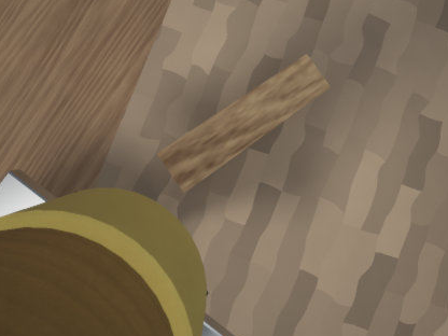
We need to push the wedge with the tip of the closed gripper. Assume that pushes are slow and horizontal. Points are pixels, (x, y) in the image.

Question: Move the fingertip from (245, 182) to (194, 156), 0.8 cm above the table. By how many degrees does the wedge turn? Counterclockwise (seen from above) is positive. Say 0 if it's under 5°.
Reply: -24
